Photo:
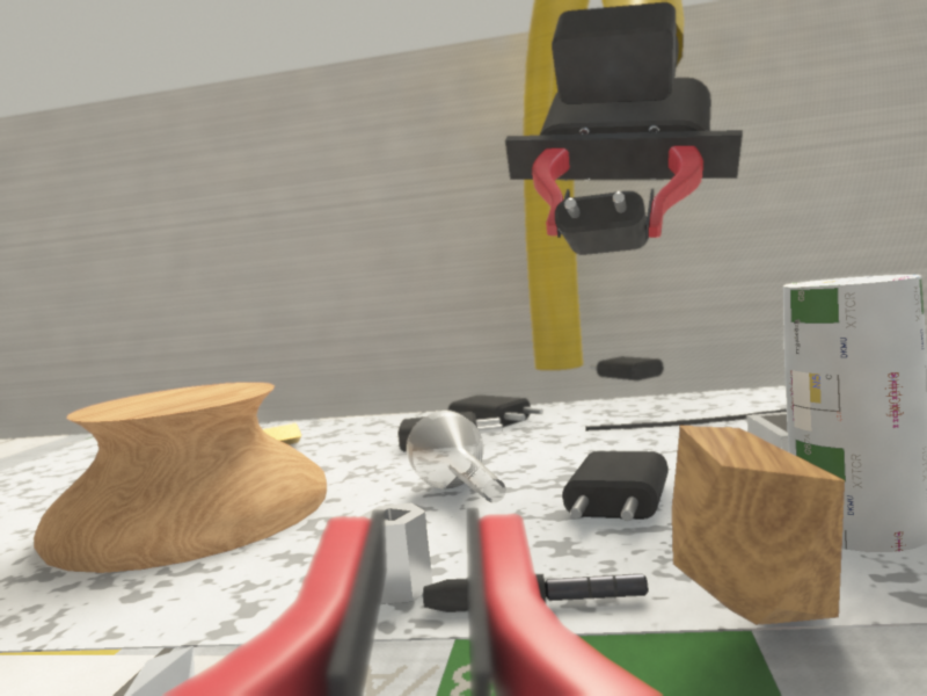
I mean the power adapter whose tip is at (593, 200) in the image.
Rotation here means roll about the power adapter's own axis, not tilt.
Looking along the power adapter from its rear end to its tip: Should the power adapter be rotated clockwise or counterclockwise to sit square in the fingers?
counterclockwise
